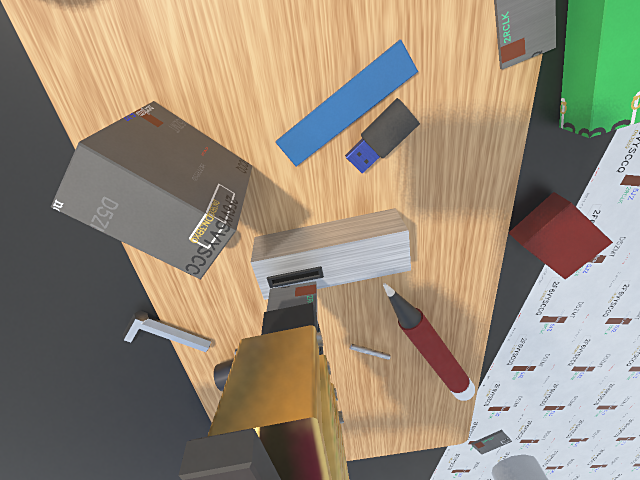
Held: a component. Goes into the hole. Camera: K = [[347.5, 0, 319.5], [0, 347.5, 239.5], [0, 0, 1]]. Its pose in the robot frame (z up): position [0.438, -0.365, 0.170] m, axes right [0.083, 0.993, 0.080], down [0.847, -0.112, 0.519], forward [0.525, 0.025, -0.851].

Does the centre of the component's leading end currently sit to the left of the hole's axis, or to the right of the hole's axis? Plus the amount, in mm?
1 mm left
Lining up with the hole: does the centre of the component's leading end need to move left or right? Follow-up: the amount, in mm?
1 mm right
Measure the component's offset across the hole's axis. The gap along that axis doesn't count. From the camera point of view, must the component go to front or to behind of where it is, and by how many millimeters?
To front, 2 mm
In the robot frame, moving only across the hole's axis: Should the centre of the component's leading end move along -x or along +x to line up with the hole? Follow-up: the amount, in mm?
1 mm -x
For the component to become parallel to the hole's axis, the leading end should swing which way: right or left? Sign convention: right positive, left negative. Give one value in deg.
-3.3
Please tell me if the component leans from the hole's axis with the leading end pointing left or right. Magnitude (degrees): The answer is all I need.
3.3 degrees right
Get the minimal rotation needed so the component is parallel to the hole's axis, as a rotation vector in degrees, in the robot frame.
[-3, 0, 0]
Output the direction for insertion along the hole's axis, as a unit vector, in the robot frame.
[0.00, 0.00, -1.00]
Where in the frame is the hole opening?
(295, 278)
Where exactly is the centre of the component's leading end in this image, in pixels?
(293, 286)
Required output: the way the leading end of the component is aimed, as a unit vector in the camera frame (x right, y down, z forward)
[-0.02, -0.53, 0.85]
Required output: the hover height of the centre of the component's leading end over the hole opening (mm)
4
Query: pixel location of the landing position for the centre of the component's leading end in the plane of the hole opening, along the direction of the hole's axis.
(293, 280)
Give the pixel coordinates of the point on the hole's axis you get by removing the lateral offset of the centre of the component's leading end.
(295, 283)
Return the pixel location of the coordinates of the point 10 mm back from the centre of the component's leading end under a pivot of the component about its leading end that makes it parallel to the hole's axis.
(293, 299)
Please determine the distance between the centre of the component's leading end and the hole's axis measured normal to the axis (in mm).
2
